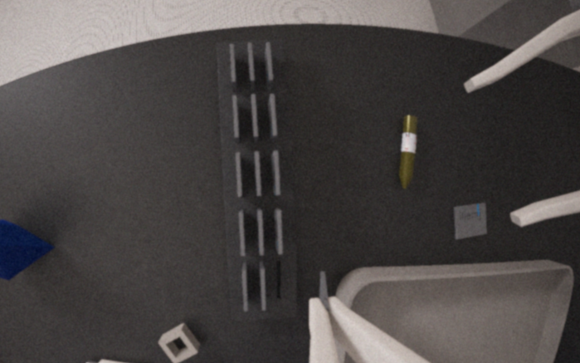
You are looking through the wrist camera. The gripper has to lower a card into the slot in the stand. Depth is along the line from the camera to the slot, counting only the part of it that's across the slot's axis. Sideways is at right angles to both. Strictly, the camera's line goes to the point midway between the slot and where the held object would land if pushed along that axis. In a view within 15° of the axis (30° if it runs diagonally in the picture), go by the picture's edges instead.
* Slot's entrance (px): [278, 280]
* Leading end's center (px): [321, 290]
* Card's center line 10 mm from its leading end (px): [322, 300]
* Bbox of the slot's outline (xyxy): [276, 261, 281, 299]
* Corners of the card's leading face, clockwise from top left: [320, 271], [324, 271], [322, 307], [318, 307]
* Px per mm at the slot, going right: 1.6
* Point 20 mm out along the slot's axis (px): [281, 290]
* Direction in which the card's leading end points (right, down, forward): [0.17, -0.41, 0.90]
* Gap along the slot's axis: 24.7 mm
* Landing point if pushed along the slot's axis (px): [313, 278]
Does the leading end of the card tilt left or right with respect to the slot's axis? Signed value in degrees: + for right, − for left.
15
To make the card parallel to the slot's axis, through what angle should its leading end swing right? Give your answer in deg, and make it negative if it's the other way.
-15
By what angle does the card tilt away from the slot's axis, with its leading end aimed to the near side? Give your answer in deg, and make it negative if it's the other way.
11
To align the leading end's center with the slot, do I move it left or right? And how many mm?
19.6 mm left
